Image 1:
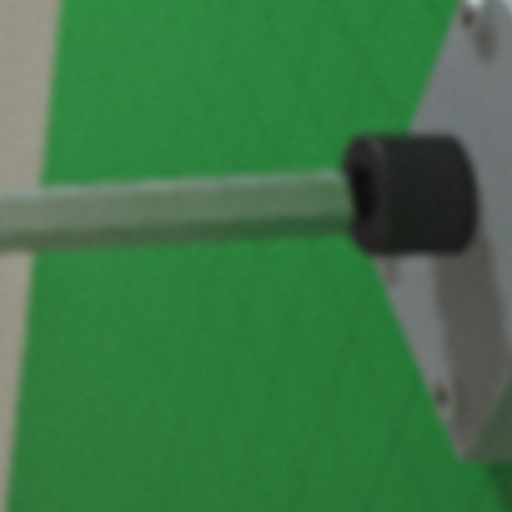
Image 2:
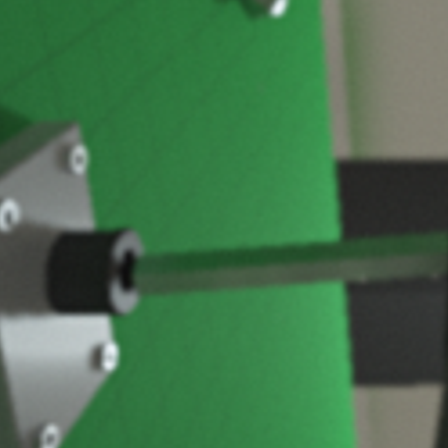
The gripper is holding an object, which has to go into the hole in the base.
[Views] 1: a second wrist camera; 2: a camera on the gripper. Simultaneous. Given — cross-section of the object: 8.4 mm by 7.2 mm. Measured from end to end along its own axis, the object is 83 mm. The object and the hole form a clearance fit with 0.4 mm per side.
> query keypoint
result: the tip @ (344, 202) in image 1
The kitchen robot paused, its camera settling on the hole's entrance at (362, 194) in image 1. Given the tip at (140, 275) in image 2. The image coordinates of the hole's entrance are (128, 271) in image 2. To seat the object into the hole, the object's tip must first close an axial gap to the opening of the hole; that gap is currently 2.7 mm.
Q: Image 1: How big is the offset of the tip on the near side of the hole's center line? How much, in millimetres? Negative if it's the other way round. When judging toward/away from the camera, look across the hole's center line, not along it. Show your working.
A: Image 1: tip at (344, 202), hole at (362, 194)
Image 2: tip at (140, 275), hole at (128, 271)
Let g be the gap along the axis, d the offset away from image 1's camera, and s the offset downward in image 1
s ≈ 1.0 mm
In image 1 it looks 2.1 mm out along the axis: 0.92 g + 0.38 d = 2.1
In image 2 it looks 0.8 mm across the axis (down is positive): -0.97 d - 0.24 s = 0.8
Solving: g = 2.7 mm, d = -1.1 mm
Answer: 1.1
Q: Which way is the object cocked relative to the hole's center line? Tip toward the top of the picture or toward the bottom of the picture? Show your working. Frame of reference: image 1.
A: Tip at (344, 202)
30 mm back along its center line: (106, 216)
If it were straight, that would be at (108, 204)
The difference has a component of 11.8 px toward the bottom of the picture
At about 8.01 px/mm, that's 11.8 / 8.01 = 1.5 mm
Its tail end leans asin(1.5 / 30) = 3° that way, so its tip points toward the top of the picture
Answer: up
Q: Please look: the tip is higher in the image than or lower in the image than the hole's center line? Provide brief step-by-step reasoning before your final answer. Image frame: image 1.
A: Tip at (344, 202), hole at (362, 194)
Gap along the axis ≈ 2.7 mm
Pushed straight in, it lands at (366, 202)
Its miss has a component of 7.7 px toward the bottom of the picture
Scale that way ≈ 7.99 px/mm
Offset = 7.7 / 7.99 = 1.0 mm
Answer: lower
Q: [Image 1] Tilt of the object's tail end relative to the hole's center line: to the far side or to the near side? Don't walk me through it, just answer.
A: far side
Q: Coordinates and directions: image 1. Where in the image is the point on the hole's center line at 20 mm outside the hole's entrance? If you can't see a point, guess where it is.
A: (205, 196)
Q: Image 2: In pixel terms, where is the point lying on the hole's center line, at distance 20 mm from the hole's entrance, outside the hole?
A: (239, 270)
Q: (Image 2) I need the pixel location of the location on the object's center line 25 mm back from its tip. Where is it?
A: (279, 265)
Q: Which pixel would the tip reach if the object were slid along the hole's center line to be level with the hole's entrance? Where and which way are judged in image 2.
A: (125, 276)
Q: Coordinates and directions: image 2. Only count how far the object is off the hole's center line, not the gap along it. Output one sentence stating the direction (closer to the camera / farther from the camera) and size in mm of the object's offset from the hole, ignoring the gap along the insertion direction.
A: The object is 1.2 mm closer to the camera.
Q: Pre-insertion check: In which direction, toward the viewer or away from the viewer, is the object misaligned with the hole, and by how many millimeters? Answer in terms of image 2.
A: Toward the viewer, 1.2 mm
